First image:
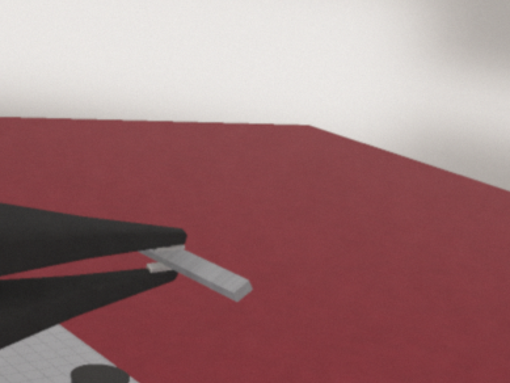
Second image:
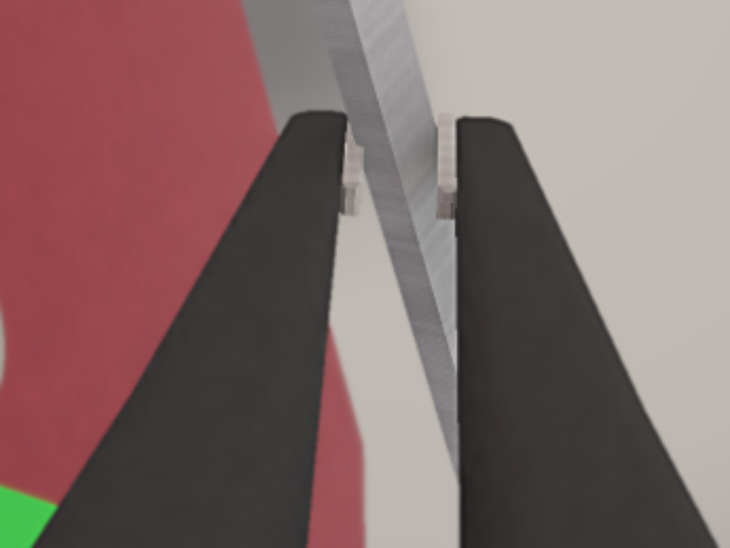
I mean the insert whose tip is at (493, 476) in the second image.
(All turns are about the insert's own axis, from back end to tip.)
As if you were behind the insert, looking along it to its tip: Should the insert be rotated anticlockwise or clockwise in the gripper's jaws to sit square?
Anticlockwise
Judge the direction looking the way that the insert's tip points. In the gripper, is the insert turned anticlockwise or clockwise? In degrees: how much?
30 degrees clockwise
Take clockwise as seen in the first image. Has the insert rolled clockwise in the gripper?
No
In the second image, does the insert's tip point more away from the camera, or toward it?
Away
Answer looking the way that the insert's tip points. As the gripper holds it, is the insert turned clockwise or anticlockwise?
Clockwise
